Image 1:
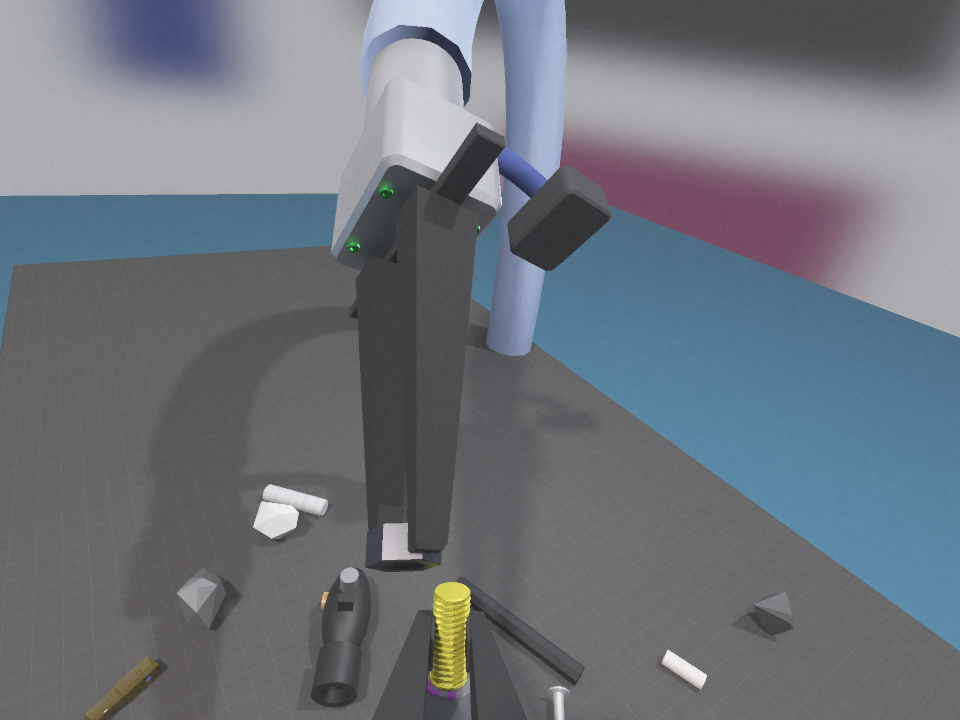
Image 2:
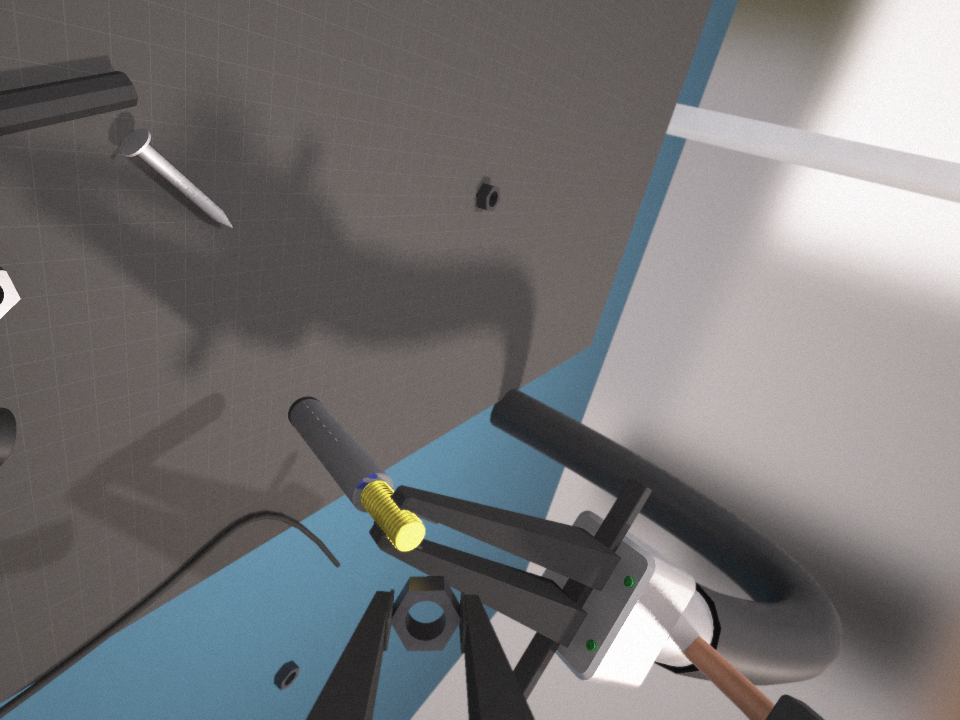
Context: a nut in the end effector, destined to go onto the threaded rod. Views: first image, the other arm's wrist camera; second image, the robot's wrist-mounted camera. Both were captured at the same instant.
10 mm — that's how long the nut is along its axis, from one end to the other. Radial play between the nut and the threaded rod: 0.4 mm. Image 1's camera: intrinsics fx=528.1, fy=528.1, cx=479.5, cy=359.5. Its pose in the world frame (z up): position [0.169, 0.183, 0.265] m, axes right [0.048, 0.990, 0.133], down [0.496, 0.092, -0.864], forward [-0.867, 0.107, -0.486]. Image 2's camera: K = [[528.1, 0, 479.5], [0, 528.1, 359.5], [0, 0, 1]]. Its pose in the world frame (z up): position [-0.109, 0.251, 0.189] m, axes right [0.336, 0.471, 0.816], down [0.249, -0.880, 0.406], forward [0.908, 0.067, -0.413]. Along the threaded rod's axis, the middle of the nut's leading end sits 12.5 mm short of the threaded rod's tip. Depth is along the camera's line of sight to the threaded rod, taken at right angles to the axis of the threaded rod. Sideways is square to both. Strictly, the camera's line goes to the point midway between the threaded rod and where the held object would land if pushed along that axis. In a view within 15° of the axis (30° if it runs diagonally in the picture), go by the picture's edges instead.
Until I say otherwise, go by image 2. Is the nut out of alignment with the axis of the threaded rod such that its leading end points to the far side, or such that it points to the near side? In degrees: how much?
Far side, 31°

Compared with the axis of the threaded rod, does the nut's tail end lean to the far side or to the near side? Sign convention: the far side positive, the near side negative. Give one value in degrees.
-31

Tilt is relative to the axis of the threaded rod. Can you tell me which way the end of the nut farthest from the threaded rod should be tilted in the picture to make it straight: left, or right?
Right

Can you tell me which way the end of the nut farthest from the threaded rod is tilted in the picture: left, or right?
Left

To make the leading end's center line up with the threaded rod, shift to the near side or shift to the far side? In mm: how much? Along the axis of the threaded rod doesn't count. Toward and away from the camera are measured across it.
Near side, 15.7 mm

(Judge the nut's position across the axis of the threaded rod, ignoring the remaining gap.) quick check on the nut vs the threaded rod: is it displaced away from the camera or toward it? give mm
away from the camera, 15.7 mm

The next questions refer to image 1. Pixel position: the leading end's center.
[403, 566]

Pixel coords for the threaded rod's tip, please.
[452, 590]

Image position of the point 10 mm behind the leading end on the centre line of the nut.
[404, 531]

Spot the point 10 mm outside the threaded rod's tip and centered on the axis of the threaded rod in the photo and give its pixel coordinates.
[454, 560]

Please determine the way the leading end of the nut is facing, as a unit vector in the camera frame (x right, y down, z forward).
[0.05, 0.86, -0.50]

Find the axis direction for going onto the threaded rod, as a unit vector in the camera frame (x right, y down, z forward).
[-0.05, 1.00, 0.08]

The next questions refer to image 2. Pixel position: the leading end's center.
[426, 604]

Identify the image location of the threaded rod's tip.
[410, 536]

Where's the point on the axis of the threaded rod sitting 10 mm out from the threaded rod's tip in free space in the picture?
[425, 554]

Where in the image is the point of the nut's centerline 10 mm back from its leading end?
[425, 620]

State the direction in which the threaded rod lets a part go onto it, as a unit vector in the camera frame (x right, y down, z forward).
[-0.57, -0.30, 0.76]

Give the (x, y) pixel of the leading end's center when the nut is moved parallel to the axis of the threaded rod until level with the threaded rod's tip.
[408, 580]

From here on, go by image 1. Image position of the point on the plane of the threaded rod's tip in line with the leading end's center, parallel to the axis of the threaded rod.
[401, 607]

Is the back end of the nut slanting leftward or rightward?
It slants leftward.

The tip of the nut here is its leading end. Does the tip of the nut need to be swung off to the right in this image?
No.
